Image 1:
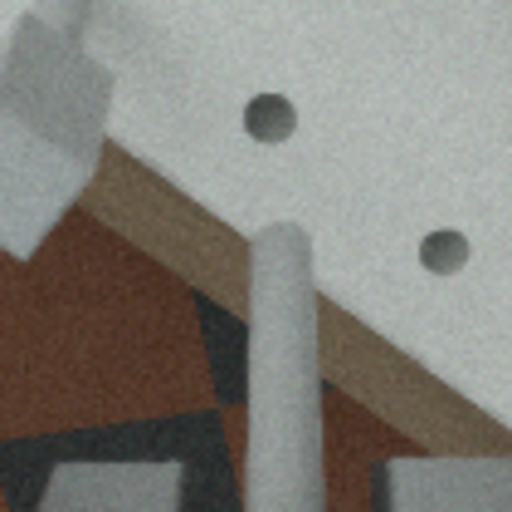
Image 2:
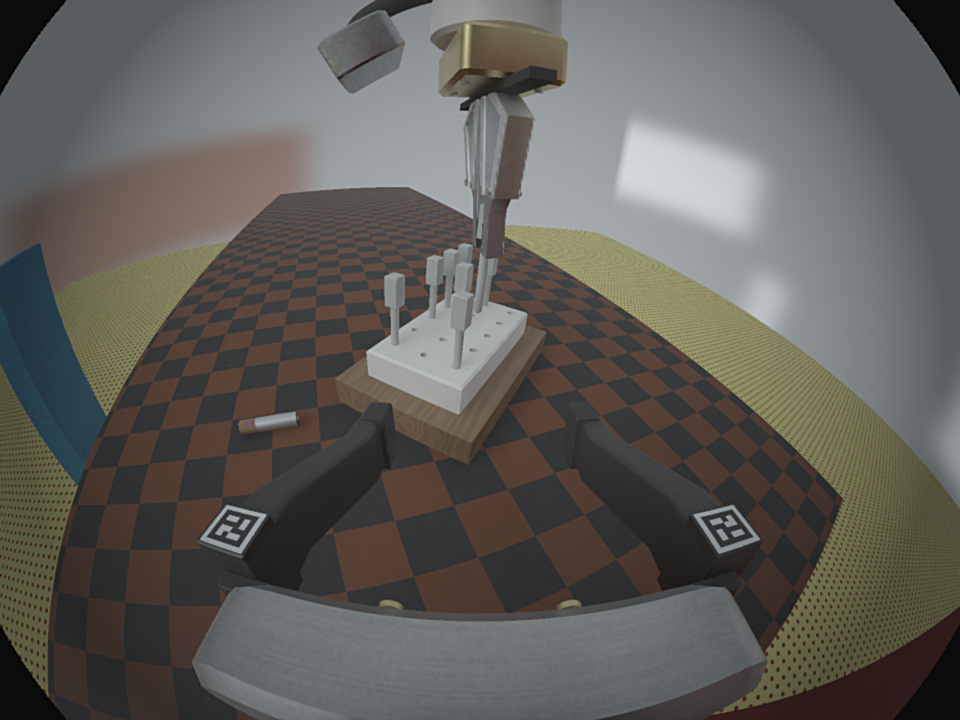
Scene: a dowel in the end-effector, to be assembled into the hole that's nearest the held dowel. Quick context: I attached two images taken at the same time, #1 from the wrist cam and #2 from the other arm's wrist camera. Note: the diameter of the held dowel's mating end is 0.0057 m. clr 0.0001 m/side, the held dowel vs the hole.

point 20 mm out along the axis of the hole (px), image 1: (268, 199)
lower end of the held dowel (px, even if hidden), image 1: (282, 243)
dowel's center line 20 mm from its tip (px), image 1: (283, 352)
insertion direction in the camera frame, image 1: [-0.04, -0.55, 0.83]
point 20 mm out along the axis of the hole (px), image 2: (476, 325)
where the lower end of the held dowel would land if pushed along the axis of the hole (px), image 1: (283, 119)
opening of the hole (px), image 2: (473, 350)

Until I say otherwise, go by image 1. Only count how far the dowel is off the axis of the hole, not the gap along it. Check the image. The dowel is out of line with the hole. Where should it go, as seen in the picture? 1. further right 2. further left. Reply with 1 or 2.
2

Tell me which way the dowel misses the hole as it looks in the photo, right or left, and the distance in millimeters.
Right, 1.4 millimeters
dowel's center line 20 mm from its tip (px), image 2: (480, 284)
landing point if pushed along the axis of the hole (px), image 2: (472, 349)
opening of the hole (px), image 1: (270, 119)
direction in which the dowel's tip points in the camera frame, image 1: [-0.05, -0.55, 0.83]

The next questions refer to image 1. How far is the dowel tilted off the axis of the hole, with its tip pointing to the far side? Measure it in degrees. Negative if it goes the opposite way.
0
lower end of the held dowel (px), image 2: (477, 312)
